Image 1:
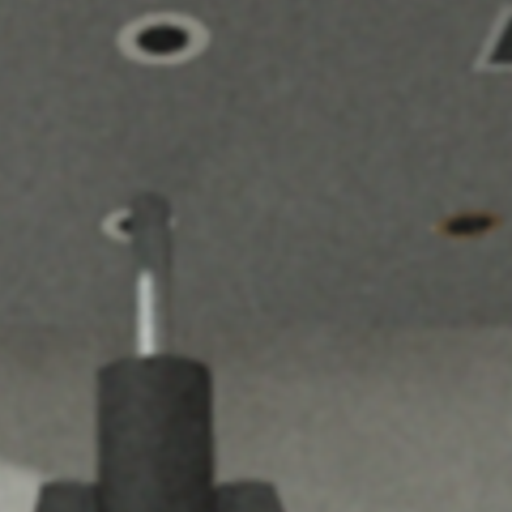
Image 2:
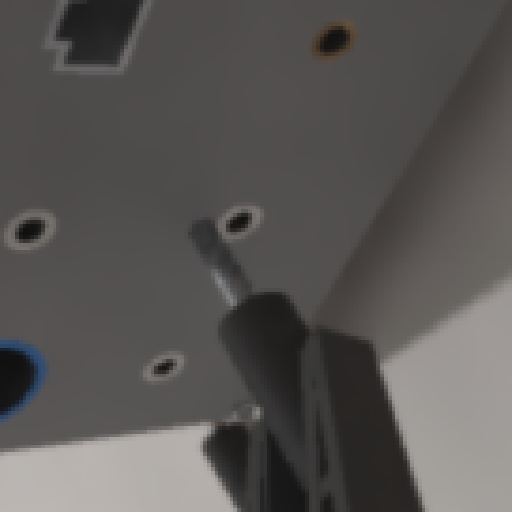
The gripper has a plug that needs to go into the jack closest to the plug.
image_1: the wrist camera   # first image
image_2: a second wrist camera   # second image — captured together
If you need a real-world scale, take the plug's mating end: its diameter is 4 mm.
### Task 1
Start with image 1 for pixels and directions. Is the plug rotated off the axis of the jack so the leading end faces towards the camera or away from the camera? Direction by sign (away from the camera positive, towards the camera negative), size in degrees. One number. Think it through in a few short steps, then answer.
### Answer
If it were straight, the plug would be seen about 63° from end-on
It's seen about 63° from end-on
Its back end leans 63 - 63 = 0°
Answer: 0
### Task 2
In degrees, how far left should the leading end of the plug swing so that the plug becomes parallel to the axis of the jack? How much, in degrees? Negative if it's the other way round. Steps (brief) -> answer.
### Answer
Leading end at [150, 200]
20 mm back along its center line: [154, 396]
If it were straight, that would be at [154, 396]
The difference has a component of 0.0 px right
At about 10.85 px/mm, that's 0.0 / 10.85 = 0.0 mm
Its back end leans asin(0.0 / 20) = 0° that way
Answer: 0
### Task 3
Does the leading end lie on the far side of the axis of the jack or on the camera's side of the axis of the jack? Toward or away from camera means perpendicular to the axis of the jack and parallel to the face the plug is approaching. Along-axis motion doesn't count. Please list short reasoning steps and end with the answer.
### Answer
Image 1: leading end at [150, 200], jack at [139, 224]
Image 2: leading end at [200, 226], jack at [238, 222]
Let g be the gap along the axis, d the offset away from image 1's camera, and s the offset to the right in image 1
s ≈ 1.1 mm
In image 1 it looks -2.3 mm out along the axis: 0.9 g + 0.44 d = -2.3
In image 2 it looks -5.0 mm across the axis (right is positive): 0.76 d + 0.65 s = -5.0
Solving: g = 1.1 mm, d = -7.5 mm
Answer: camera's side
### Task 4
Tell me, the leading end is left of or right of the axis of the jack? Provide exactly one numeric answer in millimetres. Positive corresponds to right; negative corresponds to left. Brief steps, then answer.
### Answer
Leading end at [150, 200], jack at [139, 224]
Gap along the axis ≈ 1.1 mm
Pushed straight in, it lands at [149, 189]
Its miss has a component of 11.6 px right
Scale that way ≈ 10.19 px/mm
Offset = 11.6 / 10.19 = 1.1 mm
Answer: 1.1
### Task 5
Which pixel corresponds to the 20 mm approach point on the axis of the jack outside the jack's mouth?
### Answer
[142, 412]
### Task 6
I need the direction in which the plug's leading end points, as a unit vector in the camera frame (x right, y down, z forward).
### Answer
[0.00, -0.96, 0.28]
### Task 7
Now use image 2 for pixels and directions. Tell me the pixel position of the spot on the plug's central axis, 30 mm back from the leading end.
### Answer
[295, 387]
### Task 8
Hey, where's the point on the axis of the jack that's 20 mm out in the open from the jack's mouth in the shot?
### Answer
[300, 322]
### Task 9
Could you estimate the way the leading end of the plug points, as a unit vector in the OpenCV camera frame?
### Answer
[-0.42, -0.77, 0.49]
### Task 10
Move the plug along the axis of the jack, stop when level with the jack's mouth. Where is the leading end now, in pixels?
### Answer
[196, 220]
